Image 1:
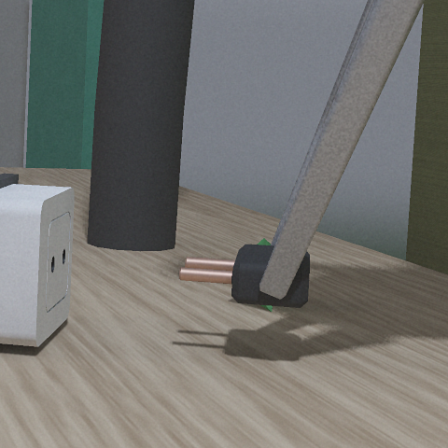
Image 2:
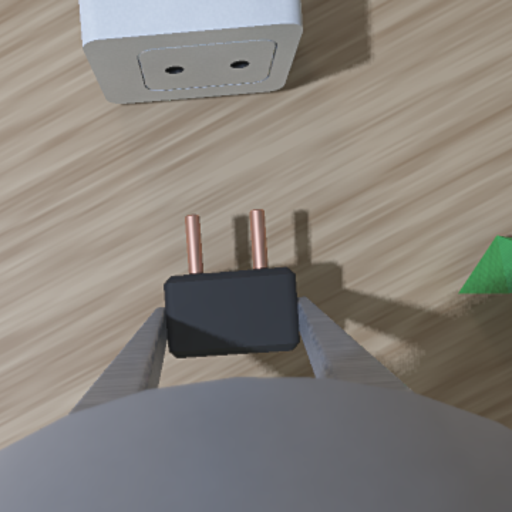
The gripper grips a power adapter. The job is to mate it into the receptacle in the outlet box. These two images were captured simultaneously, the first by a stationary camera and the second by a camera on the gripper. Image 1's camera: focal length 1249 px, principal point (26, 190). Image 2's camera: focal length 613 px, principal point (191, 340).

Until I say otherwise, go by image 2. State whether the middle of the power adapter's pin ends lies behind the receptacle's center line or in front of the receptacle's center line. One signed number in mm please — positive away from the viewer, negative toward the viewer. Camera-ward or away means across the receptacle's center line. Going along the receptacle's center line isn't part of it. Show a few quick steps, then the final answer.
Image 2: tip at (224, 212), receptacle at (207, 67)
Image 1: tip at (182, 268), receptacle at (58, 260)
Let g be the gap along the axis, d the offset away from image 2's camera, and s the offset to the right in image 2
s ≈ 2.0 mm
In image 2 it looks 39.2 mm out along the axis: 0.93 g + 0.37 d = 39.2
In image 1 it looks -0.4 mm across the axis (down is positive): 0.98 d - 0.19 s = -0.4
Solving: g = 42.2 mm, d = 0.0 mm
So: 0.0

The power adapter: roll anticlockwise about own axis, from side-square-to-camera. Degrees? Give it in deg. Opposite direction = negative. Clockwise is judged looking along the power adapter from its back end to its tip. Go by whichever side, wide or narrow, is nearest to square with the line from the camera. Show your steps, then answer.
Across its tip, its midline runs from (185, 215) to (264, 209)
Square to the camera, that would run from (185, 215) to (264, 209)
So it's rolled about 0°
So: 0

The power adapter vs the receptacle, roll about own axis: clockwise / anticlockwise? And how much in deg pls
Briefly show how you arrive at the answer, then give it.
Across its tip, its midline runs from (185, 215) to (264, 209)
Matched to the receptacle, that would run from (184, 215) to (263, 209)
So it's rolled about 2° anticlockwise
So: 2° anticlockwise

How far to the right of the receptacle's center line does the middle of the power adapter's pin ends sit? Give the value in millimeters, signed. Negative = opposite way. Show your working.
Tip at (224, 212), receptacle at (207, 67)
Gap along the axis ≈ 42.2 mm
Pushed straight in, it lands at (214, 66)
Its miss has a component of 7.0 px to the right
Scale that way ≈ 3.45 px/mm
Offset = 7.0 / 3.45 = 2.0 mm
So: 2.0

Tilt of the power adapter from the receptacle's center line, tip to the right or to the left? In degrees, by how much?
0°
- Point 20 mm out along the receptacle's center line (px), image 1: (116, 264)
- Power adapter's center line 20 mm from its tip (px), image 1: (242, 272)
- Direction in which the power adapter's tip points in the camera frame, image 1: [-0.97, -0.06, 0.22]
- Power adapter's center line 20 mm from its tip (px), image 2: (229, 280)
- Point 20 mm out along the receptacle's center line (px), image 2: (211, 136)
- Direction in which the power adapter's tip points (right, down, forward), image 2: [-0.07, -1.00, -0.04]
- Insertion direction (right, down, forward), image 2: [-0.07, -1.00, -0.04]
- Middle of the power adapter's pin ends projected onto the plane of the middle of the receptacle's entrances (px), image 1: (59, 259)

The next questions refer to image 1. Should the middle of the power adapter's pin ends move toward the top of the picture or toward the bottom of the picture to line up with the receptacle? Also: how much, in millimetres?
0.4 mm down
